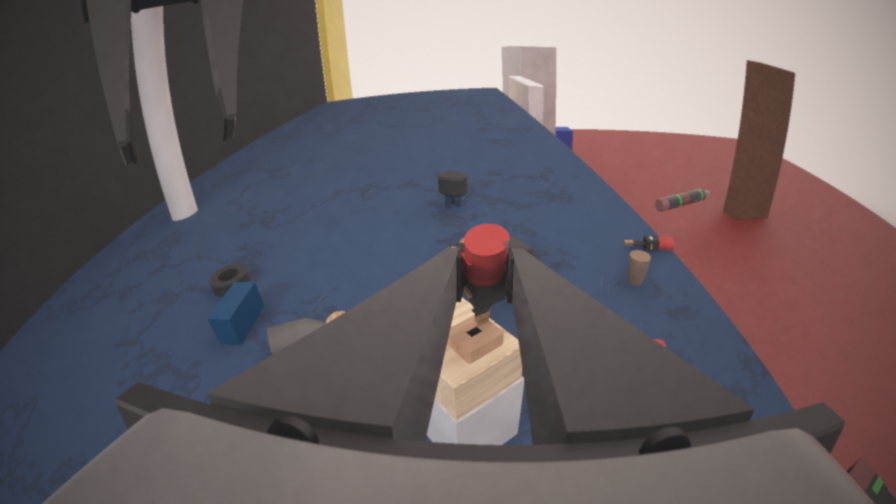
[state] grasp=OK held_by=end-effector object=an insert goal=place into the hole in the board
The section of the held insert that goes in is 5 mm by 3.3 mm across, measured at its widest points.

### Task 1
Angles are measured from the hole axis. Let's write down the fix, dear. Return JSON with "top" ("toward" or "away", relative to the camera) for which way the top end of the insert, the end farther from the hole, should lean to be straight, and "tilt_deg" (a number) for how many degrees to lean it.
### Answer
{"top": "away", "tilt_deg": 20}
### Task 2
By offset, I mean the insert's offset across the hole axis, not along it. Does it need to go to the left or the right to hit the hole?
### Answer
left
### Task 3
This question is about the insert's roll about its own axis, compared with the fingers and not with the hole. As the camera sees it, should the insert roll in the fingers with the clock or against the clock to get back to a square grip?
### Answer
with the clock
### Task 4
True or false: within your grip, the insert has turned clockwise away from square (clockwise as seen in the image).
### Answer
False
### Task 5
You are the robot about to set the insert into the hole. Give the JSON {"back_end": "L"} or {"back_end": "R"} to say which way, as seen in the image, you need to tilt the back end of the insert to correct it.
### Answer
{"back_end": "L"}
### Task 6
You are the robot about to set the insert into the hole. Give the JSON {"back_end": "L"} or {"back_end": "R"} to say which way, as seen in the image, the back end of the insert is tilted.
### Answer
{"back_end": "R"}
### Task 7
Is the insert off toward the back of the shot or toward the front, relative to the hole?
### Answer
Toward the back
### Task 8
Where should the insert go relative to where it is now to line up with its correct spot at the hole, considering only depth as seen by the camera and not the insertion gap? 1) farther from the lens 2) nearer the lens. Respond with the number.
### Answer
2
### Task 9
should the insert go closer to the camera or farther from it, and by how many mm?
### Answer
closer to the camera, 4.5 mm
